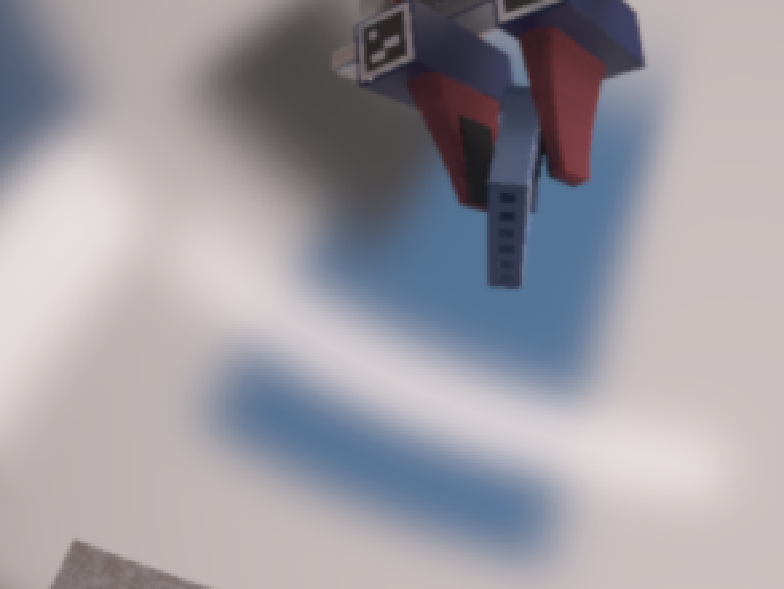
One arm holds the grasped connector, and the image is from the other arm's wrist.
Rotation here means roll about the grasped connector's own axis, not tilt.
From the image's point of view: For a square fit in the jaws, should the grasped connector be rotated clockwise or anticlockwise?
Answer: anticlockwise
